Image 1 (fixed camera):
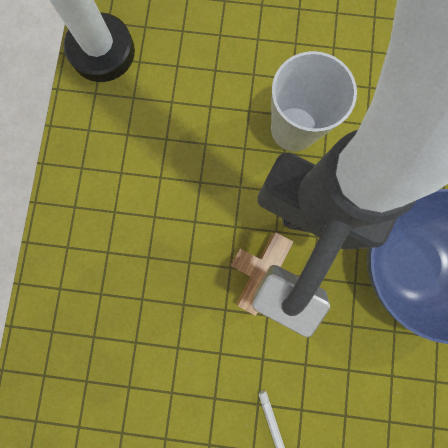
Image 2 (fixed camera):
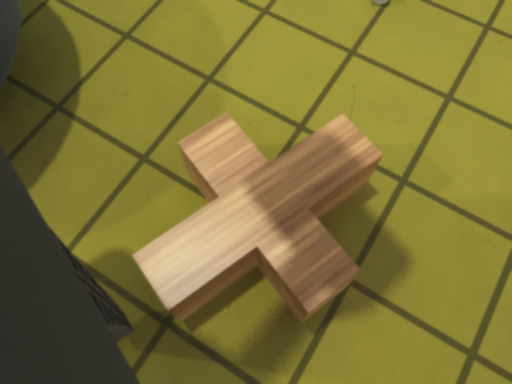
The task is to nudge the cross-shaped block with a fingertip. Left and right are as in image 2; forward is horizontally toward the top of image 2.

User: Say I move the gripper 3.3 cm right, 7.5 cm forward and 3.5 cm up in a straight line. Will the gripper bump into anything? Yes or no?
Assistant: Yes
